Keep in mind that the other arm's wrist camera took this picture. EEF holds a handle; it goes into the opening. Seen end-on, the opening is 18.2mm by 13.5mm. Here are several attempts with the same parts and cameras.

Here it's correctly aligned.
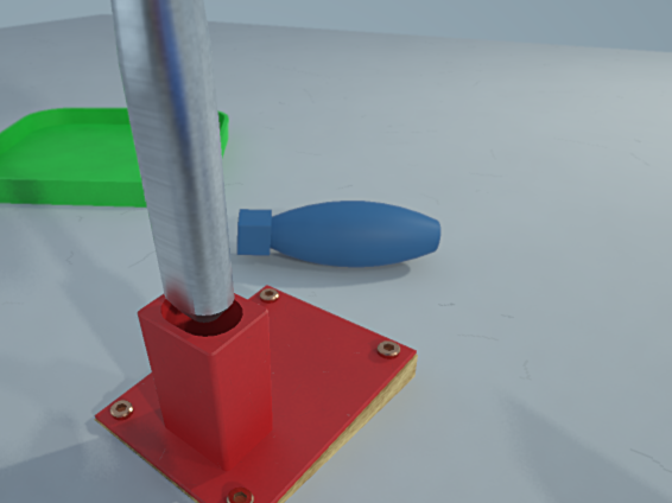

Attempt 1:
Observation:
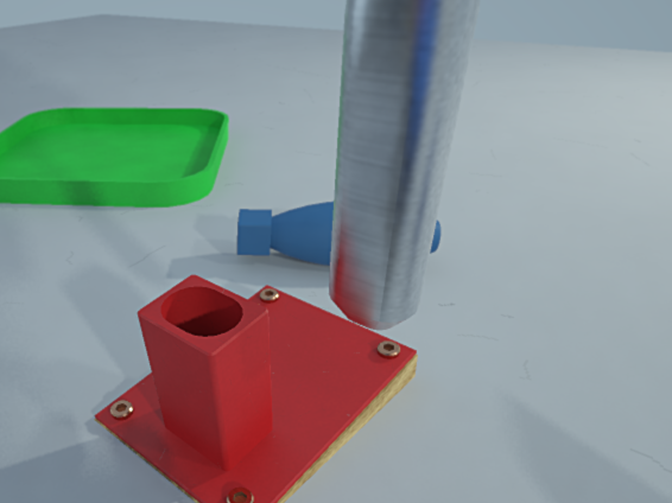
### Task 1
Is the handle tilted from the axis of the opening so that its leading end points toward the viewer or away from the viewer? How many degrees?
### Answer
0°
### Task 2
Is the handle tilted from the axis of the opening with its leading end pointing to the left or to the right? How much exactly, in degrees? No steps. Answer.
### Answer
0°
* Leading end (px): (370, 315)

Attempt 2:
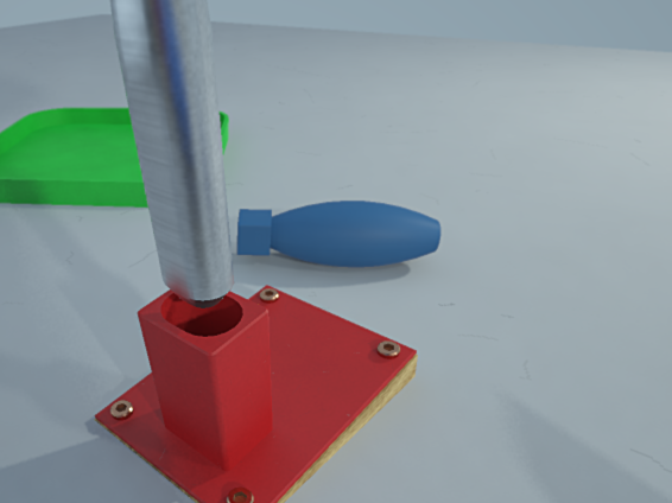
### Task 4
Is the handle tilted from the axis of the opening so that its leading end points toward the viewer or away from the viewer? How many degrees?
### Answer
0°
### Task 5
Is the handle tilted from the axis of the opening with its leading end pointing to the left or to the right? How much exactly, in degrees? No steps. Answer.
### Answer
0°
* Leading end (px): (200, 295)

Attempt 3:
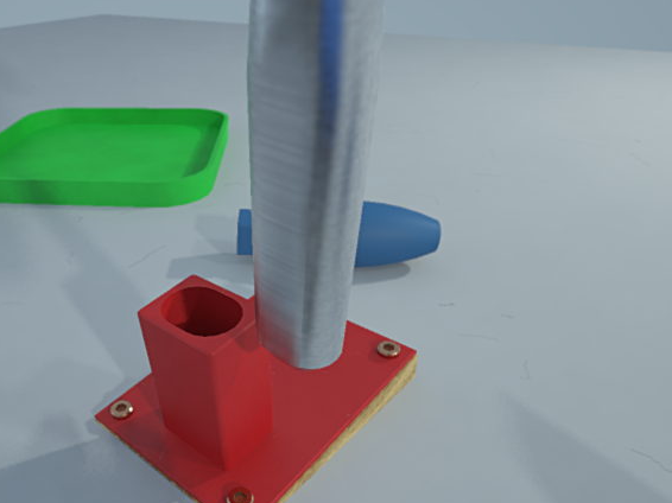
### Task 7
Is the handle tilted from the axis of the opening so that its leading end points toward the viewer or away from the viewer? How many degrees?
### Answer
Away, 5°
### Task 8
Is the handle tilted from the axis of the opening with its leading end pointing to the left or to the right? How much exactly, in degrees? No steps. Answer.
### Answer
Left, 1°
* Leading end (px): (297, 353)

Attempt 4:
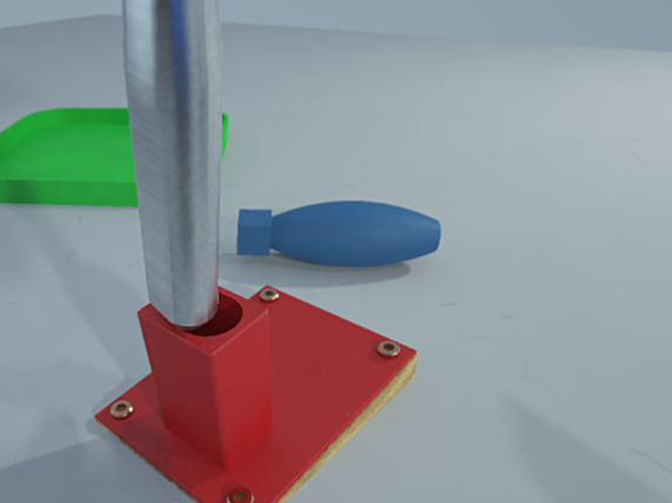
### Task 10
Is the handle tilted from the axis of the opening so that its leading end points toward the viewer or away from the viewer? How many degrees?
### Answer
Away, 6°
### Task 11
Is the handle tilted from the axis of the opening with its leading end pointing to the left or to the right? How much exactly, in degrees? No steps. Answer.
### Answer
Left, 6°
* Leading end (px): (182, 314)

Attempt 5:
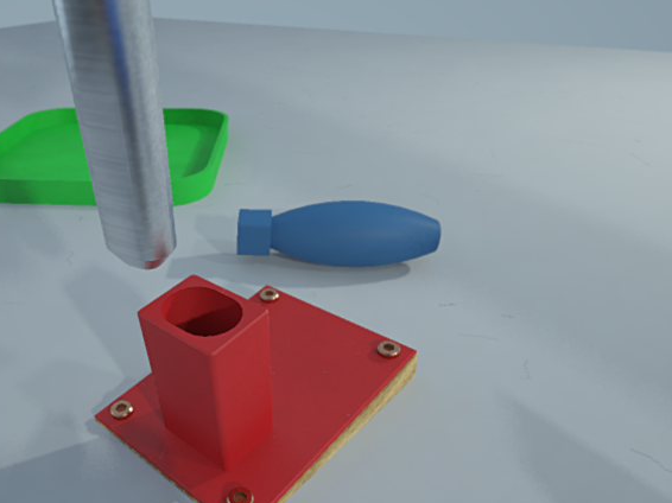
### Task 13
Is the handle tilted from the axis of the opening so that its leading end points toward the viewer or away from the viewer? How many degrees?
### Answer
Away, 3°
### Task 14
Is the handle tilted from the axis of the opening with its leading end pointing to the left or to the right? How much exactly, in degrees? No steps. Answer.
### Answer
Left, 3°
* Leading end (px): (143, 258)

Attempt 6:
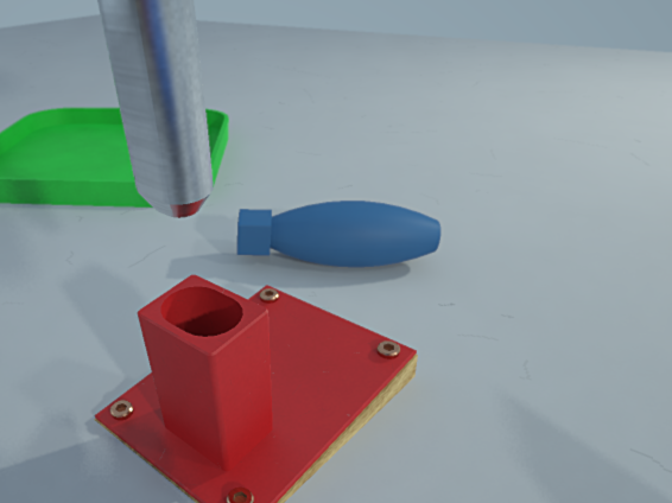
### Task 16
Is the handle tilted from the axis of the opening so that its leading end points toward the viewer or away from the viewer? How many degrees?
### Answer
0°
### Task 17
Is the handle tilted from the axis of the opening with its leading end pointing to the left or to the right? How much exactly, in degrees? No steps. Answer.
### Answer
0°
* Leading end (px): (177, 207)

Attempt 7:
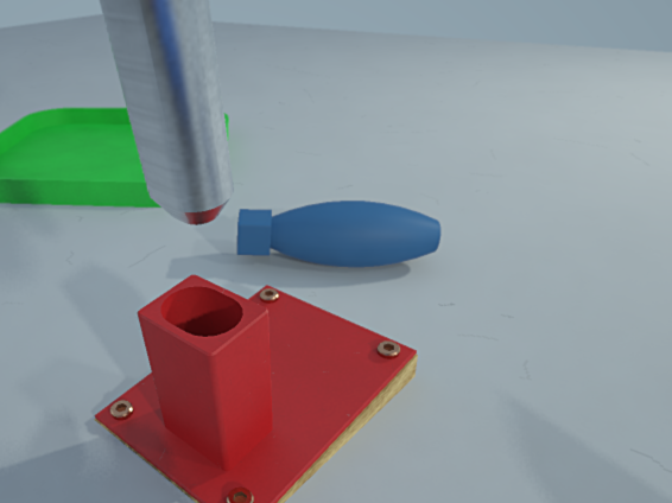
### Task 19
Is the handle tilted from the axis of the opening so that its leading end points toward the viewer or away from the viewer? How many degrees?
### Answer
Away, 3°
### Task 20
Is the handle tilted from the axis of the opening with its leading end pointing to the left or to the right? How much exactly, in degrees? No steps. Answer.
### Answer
Right, 3°
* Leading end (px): (194, 211)
